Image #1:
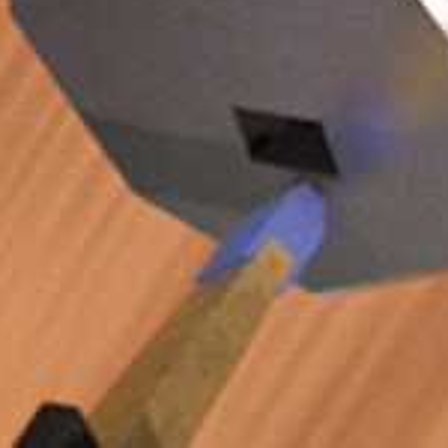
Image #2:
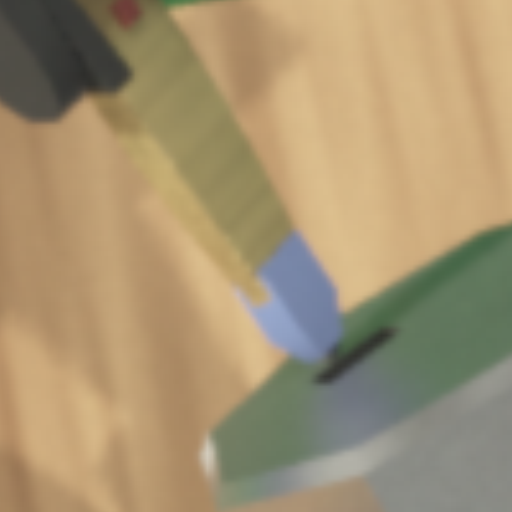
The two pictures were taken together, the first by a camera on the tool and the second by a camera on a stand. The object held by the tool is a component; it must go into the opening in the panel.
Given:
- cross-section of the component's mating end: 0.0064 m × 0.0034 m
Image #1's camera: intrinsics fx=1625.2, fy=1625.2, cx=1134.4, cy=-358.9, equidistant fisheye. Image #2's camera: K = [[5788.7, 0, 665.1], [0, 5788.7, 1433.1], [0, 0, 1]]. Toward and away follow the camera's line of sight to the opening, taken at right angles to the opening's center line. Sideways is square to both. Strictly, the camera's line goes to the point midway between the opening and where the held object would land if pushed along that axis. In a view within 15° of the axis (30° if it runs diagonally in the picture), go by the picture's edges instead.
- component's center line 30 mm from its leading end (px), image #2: x=109, y=25

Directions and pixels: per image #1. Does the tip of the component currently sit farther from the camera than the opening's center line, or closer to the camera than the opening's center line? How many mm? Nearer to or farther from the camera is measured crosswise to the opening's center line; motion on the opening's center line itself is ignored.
farther, 2 mm

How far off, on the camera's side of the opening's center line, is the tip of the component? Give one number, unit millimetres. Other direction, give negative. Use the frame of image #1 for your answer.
-2
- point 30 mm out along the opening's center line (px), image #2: x=155, y=22
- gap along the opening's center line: 1 mm
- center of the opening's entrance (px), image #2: x=355, y=355

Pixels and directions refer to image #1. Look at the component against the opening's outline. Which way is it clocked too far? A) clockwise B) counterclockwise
B

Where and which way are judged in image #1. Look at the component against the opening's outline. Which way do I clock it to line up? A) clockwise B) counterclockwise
A

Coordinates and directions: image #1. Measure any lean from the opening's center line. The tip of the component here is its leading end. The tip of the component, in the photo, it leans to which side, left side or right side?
left

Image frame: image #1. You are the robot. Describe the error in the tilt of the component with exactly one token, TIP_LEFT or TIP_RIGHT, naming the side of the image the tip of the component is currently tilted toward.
TIP_LEFT
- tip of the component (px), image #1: x=302, y=197
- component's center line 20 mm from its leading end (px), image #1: x=144, y=418
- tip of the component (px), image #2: x=325, y=348
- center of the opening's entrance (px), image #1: x=285, y=142

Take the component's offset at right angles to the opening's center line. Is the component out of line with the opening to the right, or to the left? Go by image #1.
right
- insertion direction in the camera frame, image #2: [0.48, 0.76, 0.42]
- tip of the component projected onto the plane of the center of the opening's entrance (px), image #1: x=308, y=190
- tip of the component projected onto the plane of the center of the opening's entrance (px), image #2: x=331, y=357
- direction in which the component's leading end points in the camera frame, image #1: [0.10, -0.38, 0.92]
